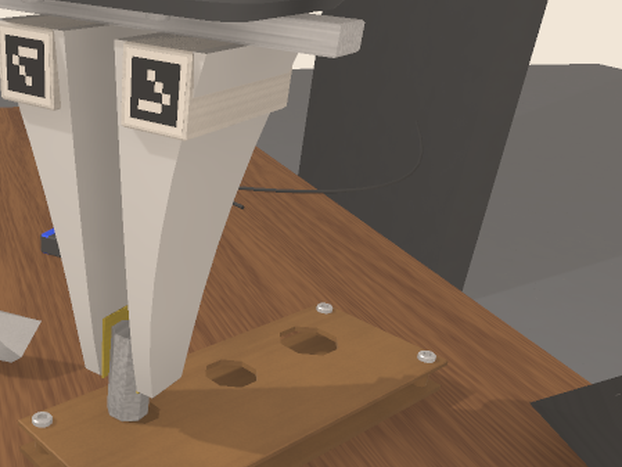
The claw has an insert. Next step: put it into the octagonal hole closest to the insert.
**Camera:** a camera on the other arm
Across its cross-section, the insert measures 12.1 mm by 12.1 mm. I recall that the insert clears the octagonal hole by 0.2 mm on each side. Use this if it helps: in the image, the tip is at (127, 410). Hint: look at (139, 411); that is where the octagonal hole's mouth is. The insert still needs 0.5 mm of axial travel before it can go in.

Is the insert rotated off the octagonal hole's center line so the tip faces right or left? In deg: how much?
2.7° left
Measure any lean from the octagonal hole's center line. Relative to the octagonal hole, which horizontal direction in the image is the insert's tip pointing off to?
Left
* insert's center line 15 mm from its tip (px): (130, 370)
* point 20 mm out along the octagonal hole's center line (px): (141, 356)
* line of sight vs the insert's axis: 54.1°
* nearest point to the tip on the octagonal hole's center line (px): (139, 410)
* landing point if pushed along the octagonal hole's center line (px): (127, 411)
